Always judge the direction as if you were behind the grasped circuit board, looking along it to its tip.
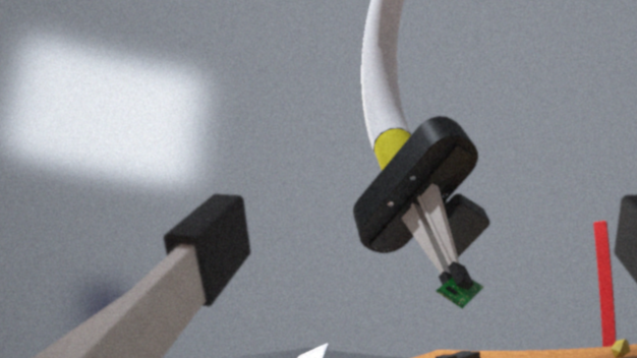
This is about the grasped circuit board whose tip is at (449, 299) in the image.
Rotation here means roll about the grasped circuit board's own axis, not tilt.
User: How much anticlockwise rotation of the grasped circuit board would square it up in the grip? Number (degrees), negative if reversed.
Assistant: 12.9
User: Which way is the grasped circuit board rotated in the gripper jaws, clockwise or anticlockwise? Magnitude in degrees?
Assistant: Clockwise, 12.9°
